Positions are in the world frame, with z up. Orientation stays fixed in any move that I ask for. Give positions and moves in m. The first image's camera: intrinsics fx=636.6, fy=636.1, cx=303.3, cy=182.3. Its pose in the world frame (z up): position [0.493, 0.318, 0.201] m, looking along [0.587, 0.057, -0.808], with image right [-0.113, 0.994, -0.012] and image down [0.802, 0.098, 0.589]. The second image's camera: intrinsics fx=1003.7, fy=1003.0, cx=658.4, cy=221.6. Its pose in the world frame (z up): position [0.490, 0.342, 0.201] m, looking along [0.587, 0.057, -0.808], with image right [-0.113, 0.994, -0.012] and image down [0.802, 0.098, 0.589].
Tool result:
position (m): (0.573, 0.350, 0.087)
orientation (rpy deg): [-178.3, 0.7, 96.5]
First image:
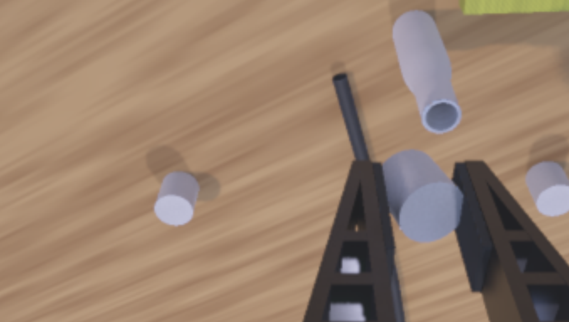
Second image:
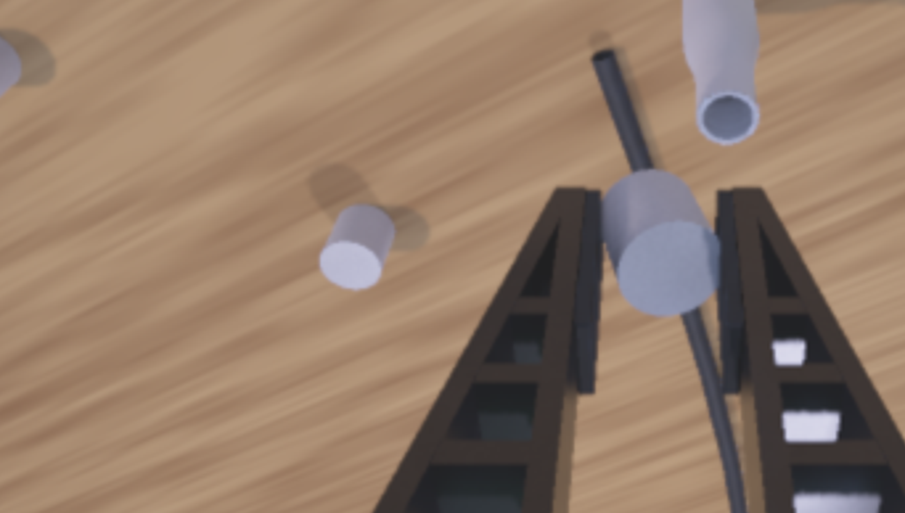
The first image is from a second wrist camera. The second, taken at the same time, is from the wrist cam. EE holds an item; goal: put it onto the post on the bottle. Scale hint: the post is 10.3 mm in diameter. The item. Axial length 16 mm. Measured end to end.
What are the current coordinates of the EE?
(0.573, 0.350, 0.087)

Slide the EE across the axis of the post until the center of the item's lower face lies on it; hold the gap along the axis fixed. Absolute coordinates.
(0.572, 0.363, 0.087)
